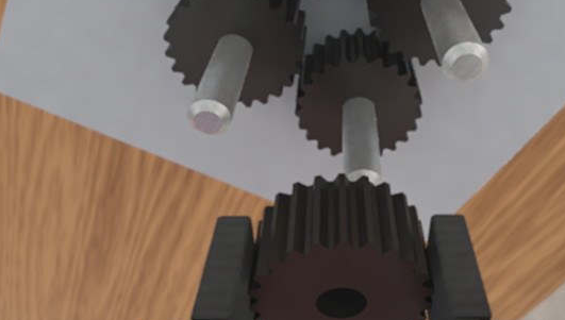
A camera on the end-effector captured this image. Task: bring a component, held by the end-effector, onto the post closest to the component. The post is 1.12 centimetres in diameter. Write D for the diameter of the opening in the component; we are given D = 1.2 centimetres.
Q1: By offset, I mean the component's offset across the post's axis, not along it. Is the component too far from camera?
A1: Yes

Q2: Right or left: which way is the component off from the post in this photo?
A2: It's off to the left.

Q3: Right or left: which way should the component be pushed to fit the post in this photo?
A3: It should be pushed to the right.
